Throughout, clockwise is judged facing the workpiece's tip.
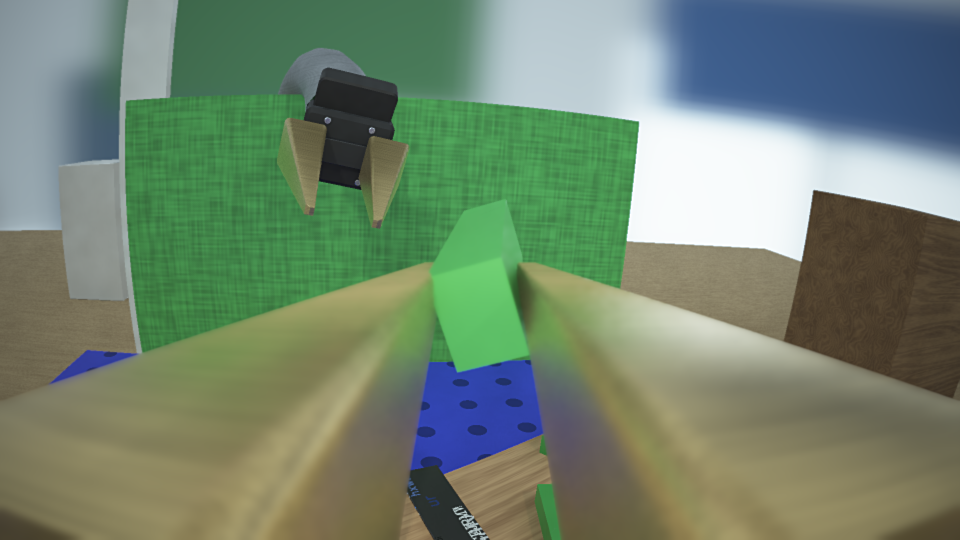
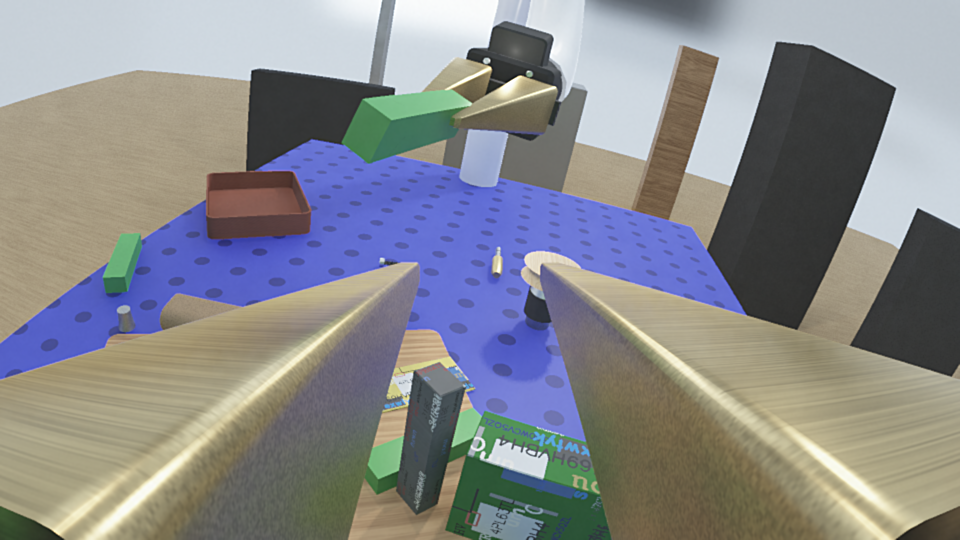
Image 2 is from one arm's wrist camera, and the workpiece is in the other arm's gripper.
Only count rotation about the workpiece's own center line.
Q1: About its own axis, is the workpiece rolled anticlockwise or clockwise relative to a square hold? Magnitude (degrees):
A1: 17° clockwise
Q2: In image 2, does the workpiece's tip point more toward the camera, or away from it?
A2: toward
